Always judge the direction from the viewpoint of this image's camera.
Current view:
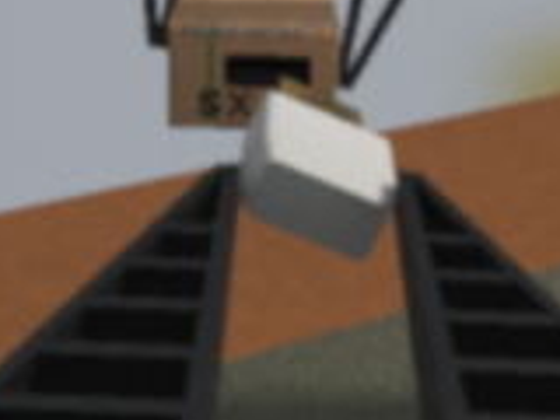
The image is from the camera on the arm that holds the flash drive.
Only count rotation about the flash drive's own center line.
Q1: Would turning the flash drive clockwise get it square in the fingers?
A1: No
